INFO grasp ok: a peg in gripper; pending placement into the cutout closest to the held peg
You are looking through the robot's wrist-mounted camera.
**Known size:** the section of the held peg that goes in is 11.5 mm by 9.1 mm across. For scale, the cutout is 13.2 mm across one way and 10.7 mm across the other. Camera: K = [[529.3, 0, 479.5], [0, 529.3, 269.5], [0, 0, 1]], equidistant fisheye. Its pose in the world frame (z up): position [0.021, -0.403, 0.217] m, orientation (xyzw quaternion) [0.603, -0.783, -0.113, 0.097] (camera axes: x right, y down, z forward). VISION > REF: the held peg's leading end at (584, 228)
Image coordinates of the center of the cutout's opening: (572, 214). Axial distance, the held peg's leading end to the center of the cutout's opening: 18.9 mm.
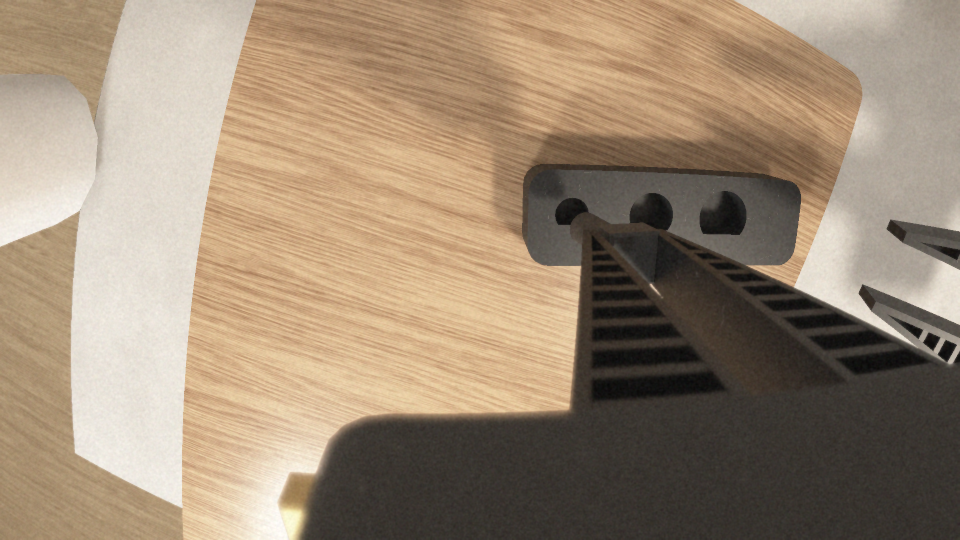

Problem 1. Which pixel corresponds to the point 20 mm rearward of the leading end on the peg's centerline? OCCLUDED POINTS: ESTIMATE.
(608, 243)

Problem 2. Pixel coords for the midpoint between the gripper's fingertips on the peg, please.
(621, 254)

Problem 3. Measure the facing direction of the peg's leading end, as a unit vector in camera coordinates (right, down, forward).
[-0.20, -0.31, 0.93]

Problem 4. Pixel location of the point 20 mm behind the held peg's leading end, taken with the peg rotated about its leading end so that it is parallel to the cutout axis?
(597, 242)

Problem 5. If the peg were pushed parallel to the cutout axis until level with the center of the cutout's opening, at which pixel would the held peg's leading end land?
(574, 217)

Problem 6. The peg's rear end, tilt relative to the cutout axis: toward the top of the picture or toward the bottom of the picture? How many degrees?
Down, 1 degree

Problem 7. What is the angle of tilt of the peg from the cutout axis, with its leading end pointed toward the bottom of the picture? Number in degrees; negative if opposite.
-1

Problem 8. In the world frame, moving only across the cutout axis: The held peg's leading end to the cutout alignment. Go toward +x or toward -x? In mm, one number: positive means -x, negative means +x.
-1

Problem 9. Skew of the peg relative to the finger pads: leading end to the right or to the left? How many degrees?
Left, 11 degrees

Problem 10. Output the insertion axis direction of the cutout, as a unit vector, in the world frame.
[0.00, 0.00, -1.00]

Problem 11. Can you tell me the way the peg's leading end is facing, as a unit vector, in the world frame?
[0.07, 0.17, -0.98]

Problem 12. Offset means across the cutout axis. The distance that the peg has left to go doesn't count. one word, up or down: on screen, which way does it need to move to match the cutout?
up

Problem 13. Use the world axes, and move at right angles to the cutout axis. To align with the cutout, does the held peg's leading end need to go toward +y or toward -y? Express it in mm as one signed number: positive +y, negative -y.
1
